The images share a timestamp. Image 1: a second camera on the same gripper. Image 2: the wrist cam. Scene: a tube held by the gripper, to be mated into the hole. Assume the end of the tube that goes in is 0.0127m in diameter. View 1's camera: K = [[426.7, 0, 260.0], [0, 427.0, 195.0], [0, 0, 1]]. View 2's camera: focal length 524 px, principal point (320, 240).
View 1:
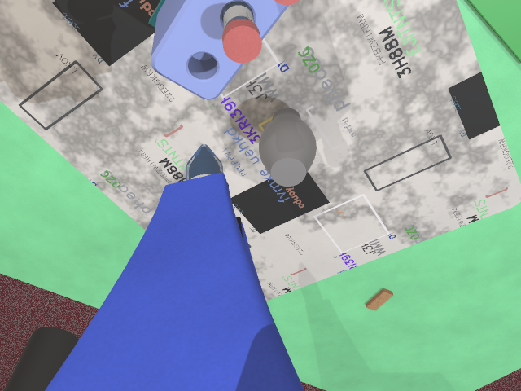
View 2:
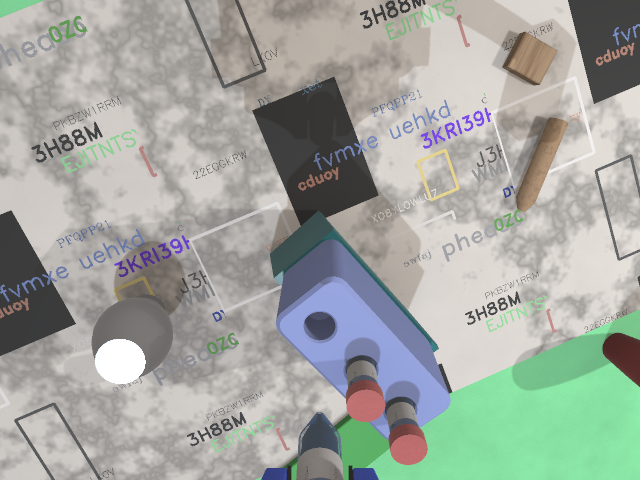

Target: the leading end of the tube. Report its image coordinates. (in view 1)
(204, 147)
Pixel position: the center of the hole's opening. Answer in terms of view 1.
(202, 67)
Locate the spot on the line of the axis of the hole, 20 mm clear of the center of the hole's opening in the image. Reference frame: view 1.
(203, 90)
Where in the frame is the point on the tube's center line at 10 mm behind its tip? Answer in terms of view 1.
(204, 165)
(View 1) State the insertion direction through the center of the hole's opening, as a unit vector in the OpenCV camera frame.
[-0.11, -0.71, 0.70]
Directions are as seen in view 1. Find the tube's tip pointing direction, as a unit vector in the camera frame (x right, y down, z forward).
[-0.11, -0.71, 0.70]
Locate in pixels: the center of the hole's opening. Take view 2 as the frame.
(319, 327)
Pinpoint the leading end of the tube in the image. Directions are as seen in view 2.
(319, 416)
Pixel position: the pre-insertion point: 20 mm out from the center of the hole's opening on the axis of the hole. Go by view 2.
(319, 352)
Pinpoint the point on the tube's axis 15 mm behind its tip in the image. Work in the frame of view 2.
(319, 449)
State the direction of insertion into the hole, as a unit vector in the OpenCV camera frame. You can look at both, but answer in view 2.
[0.00, -0.33, 0.94]
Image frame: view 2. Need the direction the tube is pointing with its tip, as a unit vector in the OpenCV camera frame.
[0.00, -0.33, 0.94]
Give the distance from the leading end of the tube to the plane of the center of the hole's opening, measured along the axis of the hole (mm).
59.2
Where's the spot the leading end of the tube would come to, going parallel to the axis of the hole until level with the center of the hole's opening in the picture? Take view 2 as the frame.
(319, 326)
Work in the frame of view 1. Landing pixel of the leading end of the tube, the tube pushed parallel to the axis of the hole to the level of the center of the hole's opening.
(202, 67)
